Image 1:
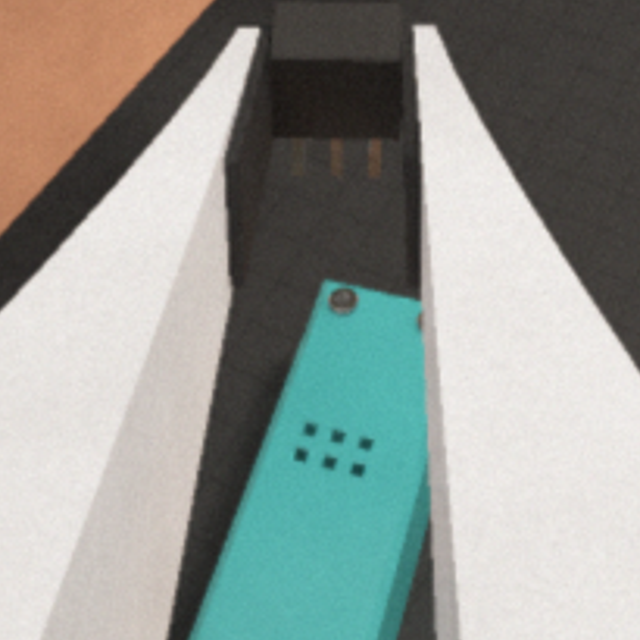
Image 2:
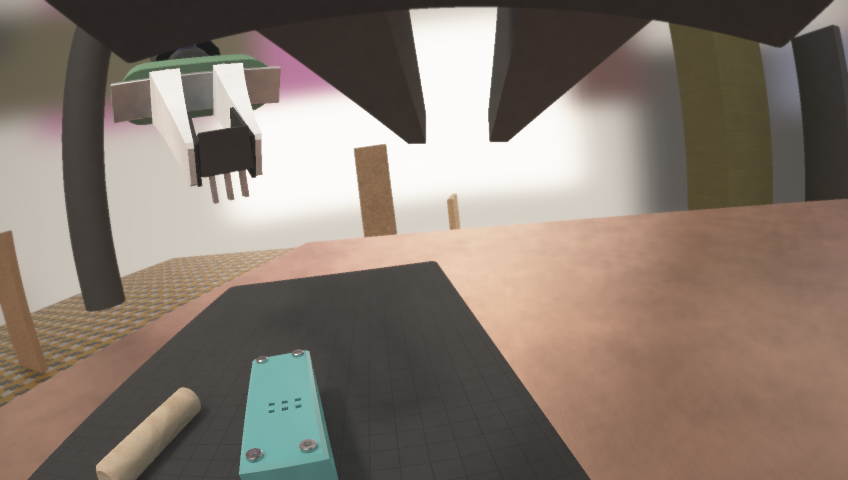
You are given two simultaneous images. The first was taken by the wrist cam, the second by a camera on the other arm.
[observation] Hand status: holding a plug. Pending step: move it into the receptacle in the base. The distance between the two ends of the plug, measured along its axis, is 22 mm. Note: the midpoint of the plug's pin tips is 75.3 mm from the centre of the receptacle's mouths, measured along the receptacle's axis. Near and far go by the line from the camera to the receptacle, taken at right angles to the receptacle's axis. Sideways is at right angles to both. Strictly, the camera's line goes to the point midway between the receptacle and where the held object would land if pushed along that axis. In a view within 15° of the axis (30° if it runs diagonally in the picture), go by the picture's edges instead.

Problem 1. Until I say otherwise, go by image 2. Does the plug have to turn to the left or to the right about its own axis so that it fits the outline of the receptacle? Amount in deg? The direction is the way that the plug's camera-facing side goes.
16° left
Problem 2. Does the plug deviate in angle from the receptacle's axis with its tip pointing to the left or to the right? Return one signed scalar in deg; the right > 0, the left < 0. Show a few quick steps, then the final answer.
Tip at x=231, y=199
20 mm back along its center line: x=222, y=138
If it were straight, that would be at x=223, y=138
The difference has a component of 1.4 px to the left
At about 3.04 px/mm, that's 1.4 / 3.04 = 0.5 mm
Its back end leans asin(0.5 / 20) = 1° that way, so its tip points to the right
Answer: 1
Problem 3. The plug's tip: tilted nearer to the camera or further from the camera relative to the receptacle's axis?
further
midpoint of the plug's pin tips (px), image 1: x=336, y=158
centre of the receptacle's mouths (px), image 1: x=333, y=448
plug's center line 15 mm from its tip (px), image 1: x=337, y=74
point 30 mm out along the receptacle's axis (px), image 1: x=327, y=348
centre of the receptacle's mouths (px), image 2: x=284, y=404
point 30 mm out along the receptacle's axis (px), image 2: x=265, y=330
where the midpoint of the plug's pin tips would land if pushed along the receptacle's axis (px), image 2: x=277, y=406
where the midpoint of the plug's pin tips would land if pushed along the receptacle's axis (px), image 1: x=349, y=452
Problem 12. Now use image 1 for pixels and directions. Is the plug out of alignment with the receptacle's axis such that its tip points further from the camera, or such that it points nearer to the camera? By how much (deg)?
4° nearer
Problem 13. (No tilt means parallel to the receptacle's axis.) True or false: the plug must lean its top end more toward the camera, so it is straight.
True
